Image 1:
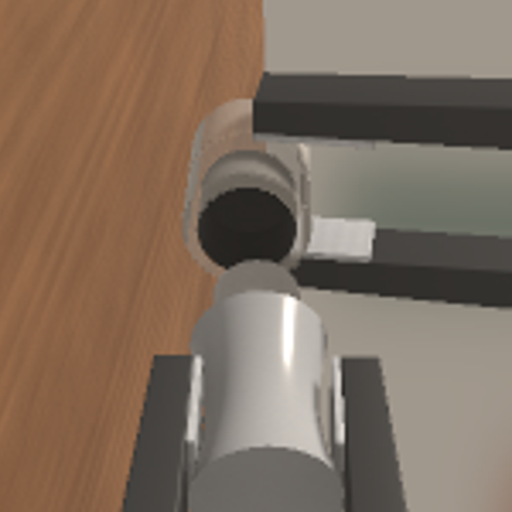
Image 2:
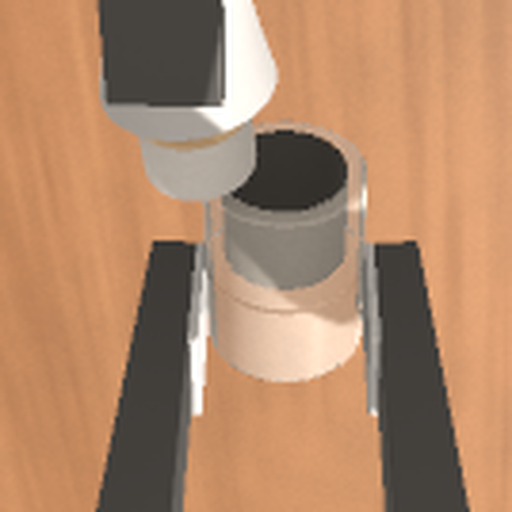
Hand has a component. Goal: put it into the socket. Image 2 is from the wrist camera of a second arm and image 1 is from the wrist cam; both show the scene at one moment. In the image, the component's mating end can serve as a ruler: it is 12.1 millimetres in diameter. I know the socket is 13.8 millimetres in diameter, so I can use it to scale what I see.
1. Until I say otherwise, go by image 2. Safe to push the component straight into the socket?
No. Tilt the component's tail end 4.7° right and 2.3° away from the camera, pivoting on its tip. Move the component 8.9 mm right and 1.0 mm away from the camera. Then slide it straight in.
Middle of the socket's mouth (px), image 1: (246, 231)
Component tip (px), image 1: (256, 293)
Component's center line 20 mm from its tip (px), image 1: (260, 388)
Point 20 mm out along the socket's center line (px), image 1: (243, 312)
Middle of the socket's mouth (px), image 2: (284, 170)
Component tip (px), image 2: (201, 164)
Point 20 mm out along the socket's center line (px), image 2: (283, 17)
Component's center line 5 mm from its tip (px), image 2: (195, 129)
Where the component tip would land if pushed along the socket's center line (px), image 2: (201, 177)
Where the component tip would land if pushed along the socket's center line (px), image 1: (256, 285)
